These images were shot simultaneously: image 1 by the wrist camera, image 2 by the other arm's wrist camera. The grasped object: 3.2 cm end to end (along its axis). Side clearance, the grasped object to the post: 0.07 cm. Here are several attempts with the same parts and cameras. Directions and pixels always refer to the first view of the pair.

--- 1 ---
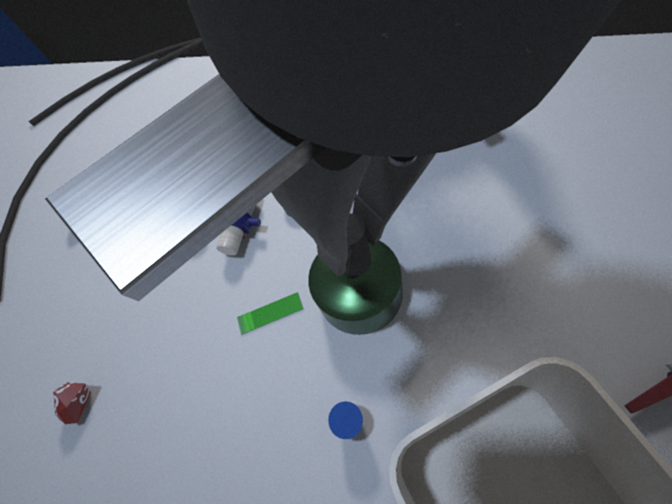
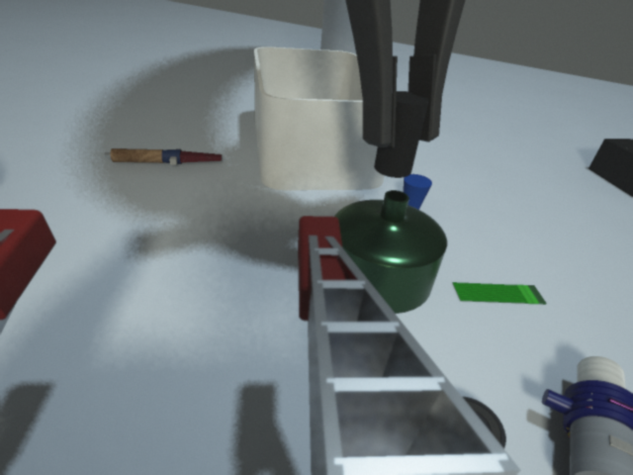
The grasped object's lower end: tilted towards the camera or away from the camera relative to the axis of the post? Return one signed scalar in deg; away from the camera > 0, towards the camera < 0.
0

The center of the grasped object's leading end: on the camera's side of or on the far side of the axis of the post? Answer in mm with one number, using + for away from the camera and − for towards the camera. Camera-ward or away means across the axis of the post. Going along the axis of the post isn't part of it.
-6

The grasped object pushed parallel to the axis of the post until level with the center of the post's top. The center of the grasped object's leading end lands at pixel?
(357, 268)

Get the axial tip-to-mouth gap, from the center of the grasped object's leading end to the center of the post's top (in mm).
10 mm

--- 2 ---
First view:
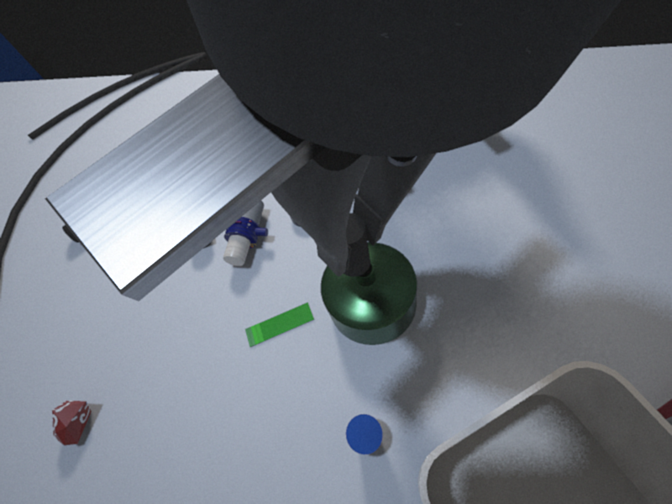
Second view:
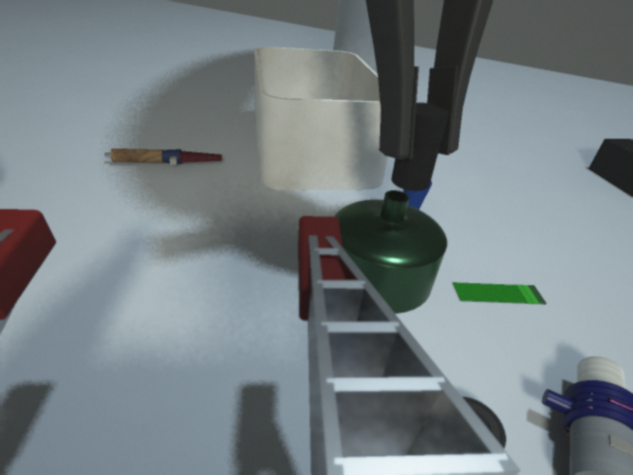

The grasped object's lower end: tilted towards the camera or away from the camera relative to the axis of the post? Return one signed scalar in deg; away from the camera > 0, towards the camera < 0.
0

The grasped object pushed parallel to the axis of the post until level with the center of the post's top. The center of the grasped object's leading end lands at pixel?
(356, 269)

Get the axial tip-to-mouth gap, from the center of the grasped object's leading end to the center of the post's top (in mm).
8 mm
